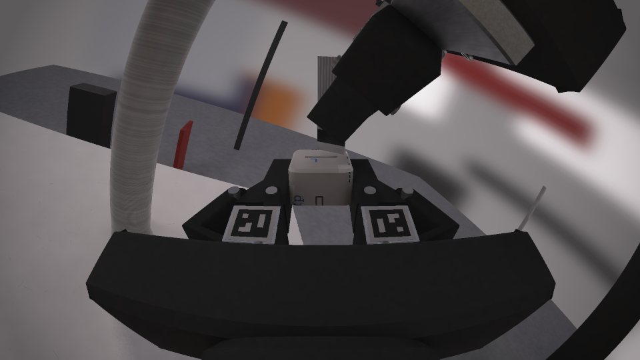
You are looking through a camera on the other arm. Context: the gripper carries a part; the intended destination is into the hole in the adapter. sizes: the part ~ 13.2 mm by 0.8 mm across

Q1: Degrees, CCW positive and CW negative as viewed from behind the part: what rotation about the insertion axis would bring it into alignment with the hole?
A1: 25°

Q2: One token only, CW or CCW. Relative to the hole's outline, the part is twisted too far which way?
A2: CW

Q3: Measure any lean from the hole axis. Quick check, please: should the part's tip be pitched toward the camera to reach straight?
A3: Yes

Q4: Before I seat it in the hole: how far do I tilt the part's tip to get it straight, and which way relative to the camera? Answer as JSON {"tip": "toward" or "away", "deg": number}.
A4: {"tip": "toward", "deg": 9}

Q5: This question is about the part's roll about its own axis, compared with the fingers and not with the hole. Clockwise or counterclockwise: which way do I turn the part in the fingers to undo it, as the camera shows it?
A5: counterclockwise

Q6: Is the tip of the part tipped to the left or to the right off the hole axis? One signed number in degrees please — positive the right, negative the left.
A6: -1

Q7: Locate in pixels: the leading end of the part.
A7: (330, 151)

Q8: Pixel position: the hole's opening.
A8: (321, 156)

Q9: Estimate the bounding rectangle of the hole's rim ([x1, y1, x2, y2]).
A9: [305, 156, 337, 157]

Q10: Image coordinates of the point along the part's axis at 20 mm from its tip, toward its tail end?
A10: (331, 109)

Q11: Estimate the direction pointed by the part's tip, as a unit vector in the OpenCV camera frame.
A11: [-0.01, 0.84, 0.54]

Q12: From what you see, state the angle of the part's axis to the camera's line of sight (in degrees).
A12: 64°

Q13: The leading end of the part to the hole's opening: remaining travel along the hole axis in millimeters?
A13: 2.3 mm

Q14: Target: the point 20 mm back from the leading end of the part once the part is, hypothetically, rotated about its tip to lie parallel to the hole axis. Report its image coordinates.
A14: (331, 107)

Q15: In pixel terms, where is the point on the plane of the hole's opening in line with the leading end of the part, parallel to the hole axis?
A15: (330, 156)

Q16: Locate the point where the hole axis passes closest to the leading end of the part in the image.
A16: (321, 152)
